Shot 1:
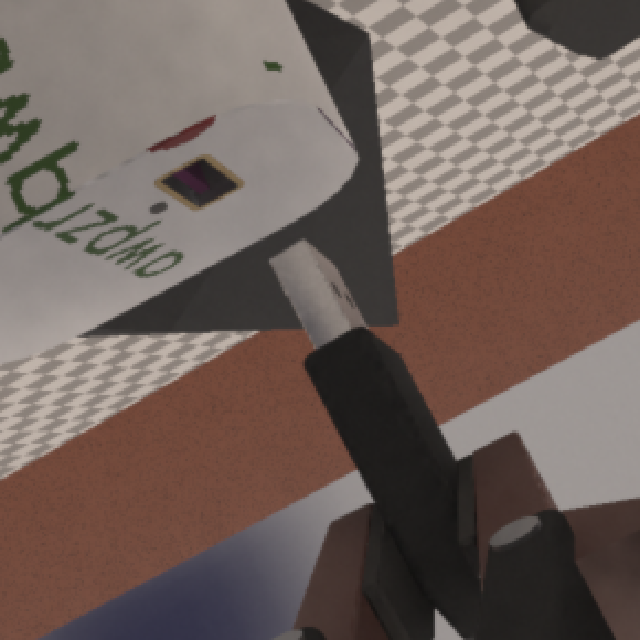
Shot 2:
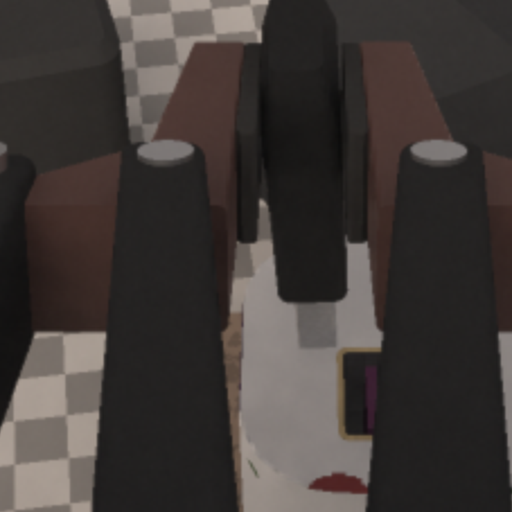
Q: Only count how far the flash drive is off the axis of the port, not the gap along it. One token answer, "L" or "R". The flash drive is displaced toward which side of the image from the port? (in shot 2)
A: L

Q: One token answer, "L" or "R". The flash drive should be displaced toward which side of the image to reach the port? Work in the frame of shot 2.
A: R

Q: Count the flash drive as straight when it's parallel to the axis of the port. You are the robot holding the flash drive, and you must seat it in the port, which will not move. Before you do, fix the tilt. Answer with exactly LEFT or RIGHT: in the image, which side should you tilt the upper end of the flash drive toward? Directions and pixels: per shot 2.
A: RIGHT

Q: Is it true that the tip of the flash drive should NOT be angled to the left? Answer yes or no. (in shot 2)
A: no

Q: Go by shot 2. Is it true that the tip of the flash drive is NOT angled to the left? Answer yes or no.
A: yes

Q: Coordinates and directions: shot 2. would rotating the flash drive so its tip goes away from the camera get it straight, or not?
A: no

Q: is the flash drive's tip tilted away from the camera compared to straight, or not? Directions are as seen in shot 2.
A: yes

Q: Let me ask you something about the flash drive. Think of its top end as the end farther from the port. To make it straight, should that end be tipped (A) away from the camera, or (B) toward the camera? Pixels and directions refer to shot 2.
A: A

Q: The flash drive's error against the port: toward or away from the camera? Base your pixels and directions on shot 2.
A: Away

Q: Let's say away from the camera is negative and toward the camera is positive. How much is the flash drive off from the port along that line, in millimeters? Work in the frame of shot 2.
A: -3 mm
